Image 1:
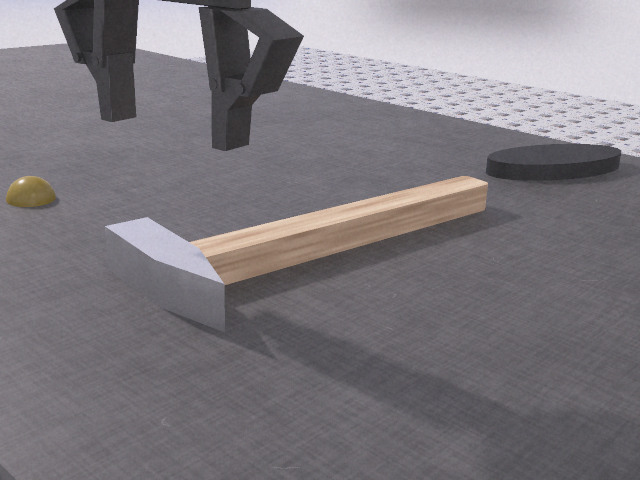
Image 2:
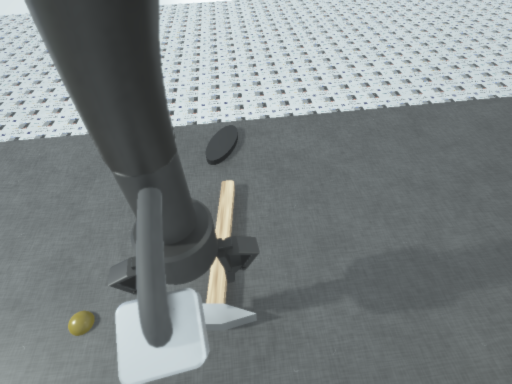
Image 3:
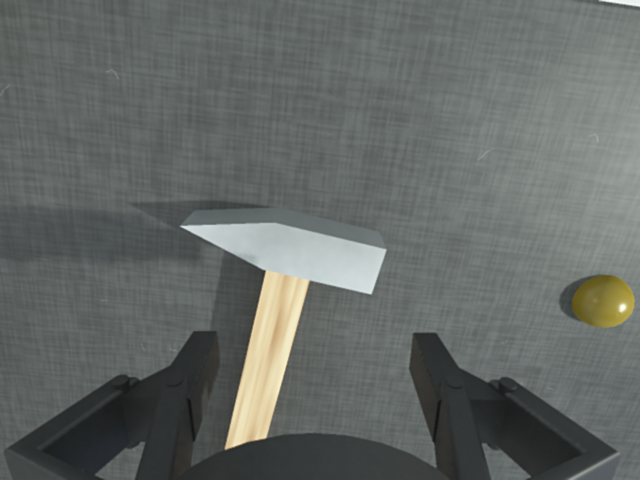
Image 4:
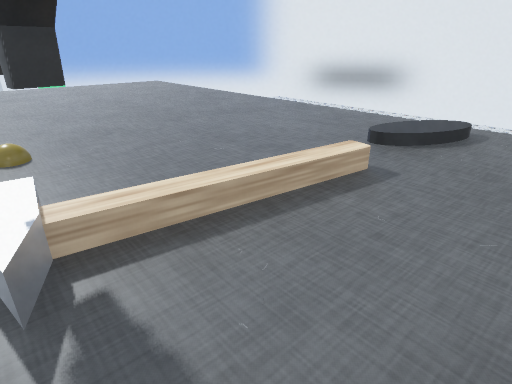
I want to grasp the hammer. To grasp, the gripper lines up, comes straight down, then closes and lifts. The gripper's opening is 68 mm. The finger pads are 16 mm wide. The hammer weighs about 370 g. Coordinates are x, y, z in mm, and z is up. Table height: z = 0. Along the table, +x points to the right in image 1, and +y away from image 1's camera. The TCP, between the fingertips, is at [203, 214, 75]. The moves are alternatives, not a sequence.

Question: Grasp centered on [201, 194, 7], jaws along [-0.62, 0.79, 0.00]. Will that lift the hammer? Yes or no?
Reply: No

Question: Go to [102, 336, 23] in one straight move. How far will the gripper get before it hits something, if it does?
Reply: All the way

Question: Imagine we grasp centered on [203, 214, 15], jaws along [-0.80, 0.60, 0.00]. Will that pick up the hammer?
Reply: Yes.
